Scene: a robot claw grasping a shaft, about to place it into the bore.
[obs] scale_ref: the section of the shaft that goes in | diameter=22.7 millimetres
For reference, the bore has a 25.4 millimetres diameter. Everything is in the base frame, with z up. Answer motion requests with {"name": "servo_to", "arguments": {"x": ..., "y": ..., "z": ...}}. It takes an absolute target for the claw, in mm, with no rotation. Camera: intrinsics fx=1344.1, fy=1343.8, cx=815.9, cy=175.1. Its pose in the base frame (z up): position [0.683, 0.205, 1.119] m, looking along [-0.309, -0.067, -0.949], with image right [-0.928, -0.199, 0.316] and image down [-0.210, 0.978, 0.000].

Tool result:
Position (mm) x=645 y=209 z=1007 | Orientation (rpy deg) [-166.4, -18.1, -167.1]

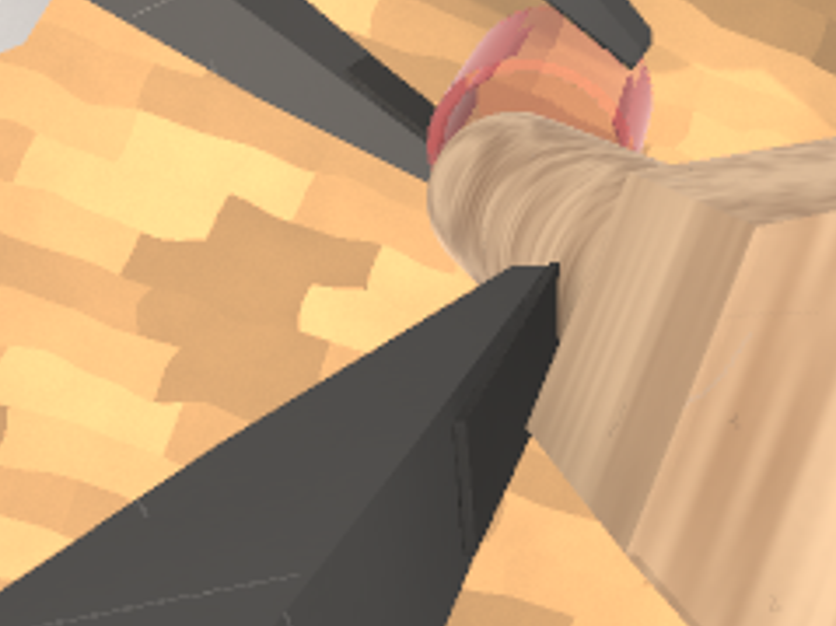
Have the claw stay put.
{"name": "servo_to", "arguments": {"x": 645, "y": 209, "z": 1007}}
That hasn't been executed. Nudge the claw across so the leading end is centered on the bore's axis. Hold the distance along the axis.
{"name": "servo_to", "arguments": {"x": 645, "y": 210, "z": 1007}}
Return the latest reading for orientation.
[-166.4, -18.1, -167.1]
